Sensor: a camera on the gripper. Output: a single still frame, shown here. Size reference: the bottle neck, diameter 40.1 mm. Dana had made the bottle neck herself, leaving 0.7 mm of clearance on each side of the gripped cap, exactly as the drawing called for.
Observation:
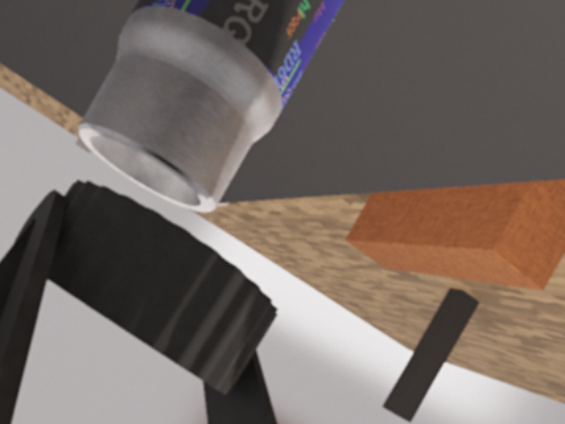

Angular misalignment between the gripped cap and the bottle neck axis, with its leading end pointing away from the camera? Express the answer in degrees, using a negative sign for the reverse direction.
4
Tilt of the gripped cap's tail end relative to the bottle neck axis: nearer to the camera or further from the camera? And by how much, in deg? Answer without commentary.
4° nearer
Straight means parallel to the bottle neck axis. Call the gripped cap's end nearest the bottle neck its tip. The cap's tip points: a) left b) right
b
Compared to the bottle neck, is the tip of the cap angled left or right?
Right.
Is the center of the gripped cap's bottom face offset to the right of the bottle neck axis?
Yes
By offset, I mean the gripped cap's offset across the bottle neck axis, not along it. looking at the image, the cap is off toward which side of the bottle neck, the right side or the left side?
the right side
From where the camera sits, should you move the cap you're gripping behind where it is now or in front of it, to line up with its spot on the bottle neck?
Behind
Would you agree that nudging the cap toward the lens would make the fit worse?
Yes
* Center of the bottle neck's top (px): (145, 173)
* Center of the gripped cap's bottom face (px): (172, 252)
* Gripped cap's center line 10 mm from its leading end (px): (144, 295)
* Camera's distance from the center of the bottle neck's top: 12.8 cm
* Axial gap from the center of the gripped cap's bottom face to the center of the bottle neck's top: 17 mm
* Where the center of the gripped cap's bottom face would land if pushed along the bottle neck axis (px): (215, 176)
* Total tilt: 6°
